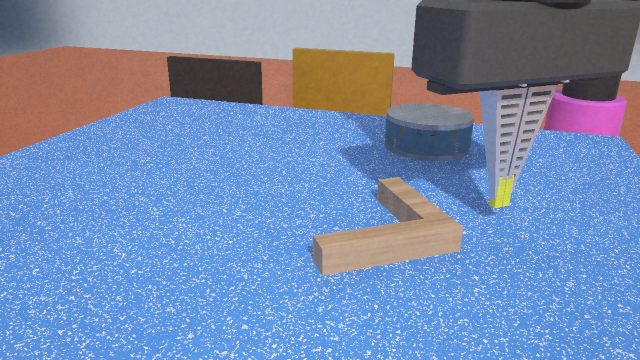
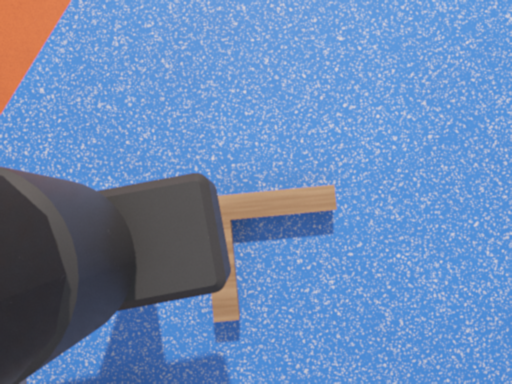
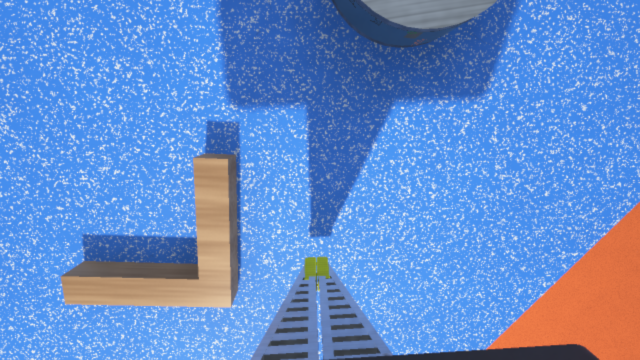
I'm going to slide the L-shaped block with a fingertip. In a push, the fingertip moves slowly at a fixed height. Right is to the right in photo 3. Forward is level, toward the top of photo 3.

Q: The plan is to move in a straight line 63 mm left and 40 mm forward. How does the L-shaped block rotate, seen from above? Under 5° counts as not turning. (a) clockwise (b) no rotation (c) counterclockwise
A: c

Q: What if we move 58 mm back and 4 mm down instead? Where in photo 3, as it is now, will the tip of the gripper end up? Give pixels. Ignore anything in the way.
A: (316, 342)

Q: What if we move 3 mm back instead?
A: (316, 266)

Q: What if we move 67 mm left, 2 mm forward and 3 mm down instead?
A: (200, 257)

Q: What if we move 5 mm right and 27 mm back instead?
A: (324, 303)

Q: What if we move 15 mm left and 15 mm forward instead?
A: (288, 238)
